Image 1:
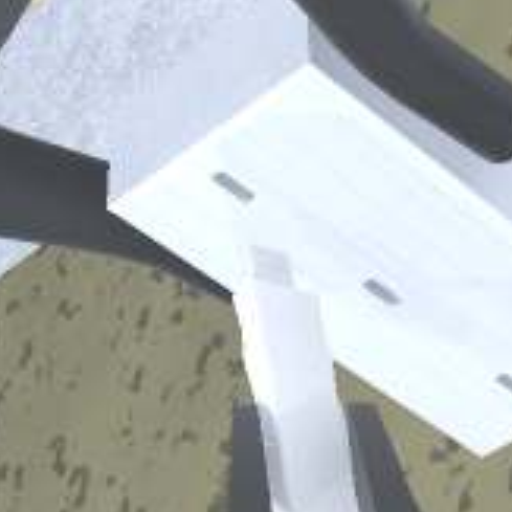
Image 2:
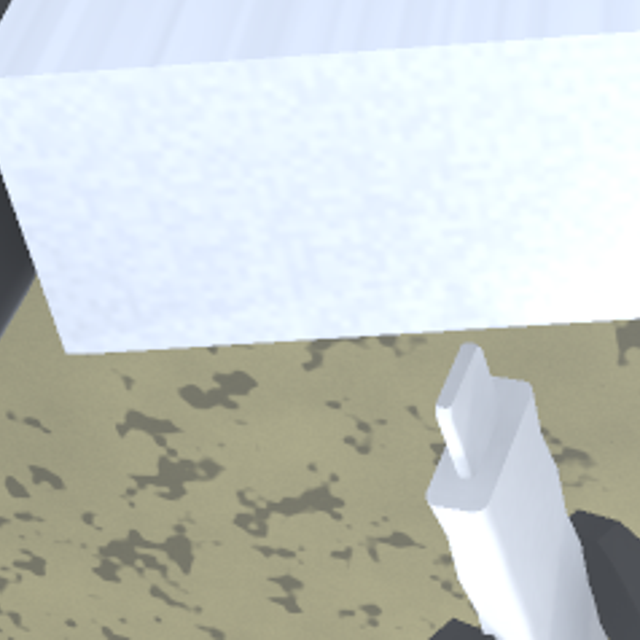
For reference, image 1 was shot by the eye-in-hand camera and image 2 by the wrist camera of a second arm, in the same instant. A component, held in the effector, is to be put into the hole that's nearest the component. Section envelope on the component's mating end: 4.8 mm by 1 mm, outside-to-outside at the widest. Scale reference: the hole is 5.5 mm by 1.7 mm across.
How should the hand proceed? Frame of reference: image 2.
Swing the component's tail end 6° left and 7° towards the camera, pivoting on its tip. Twist it 17° clockwise, as seen from its tail end. Move the component 3 mm left and 1 mm towards the camera. Then slide it straight in.
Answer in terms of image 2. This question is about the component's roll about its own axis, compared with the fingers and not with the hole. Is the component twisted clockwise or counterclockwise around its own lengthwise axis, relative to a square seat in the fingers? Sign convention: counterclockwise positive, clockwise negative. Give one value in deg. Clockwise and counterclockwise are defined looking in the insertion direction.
-28
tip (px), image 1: (266, 252)
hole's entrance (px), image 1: (233, 187)
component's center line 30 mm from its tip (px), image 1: (318, 507)
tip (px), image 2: (456, 374)
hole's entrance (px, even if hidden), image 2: (364, 255)
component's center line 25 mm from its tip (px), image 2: (547, 630)
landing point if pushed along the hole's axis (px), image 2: (427, 227)
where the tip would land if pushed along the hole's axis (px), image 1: (265, 181)
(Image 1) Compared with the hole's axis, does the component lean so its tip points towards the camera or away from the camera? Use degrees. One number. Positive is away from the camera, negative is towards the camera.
-3
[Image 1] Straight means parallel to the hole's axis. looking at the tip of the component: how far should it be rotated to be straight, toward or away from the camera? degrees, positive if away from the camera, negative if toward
+3°
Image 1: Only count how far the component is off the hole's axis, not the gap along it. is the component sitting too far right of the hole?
yes
